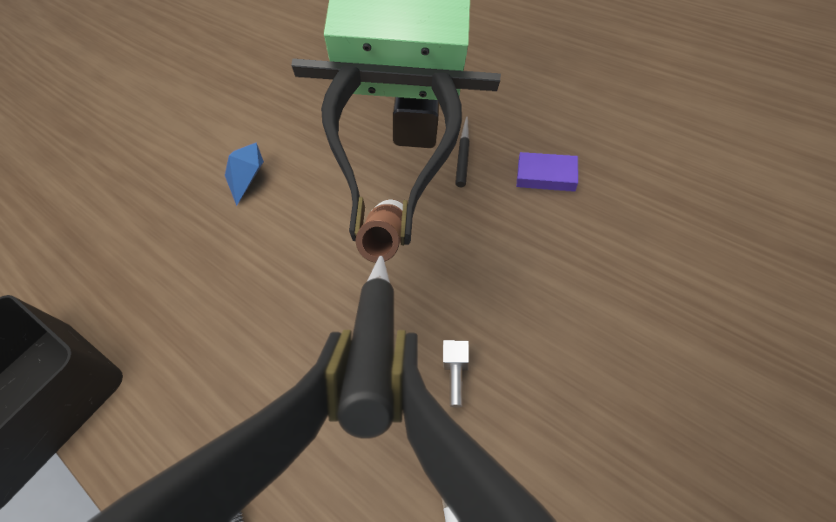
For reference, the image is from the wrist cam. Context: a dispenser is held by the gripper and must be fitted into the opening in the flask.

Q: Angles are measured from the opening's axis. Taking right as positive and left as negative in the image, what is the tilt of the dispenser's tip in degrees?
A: -4°

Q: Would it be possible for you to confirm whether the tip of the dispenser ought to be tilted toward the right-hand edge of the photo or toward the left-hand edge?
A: It ought to be tilted toward the right-hand edge.

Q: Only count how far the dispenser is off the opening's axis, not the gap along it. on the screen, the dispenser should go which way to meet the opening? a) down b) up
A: b

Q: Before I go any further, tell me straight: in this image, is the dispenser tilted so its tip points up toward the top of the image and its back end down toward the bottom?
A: Yes

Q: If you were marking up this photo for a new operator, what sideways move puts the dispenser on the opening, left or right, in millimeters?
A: Left, 4.3 mm

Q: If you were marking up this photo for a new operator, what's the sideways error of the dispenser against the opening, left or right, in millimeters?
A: Right, 4.3 mm
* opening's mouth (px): [377, 241]
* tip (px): [380, 258]

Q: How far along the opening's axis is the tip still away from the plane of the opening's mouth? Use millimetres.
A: Unclear when looking along the axis: probably 12 to 35 mm. A side view would help.
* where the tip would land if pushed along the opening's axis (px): [386, 246]
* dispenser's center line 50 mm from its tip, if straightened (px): [366, 289]
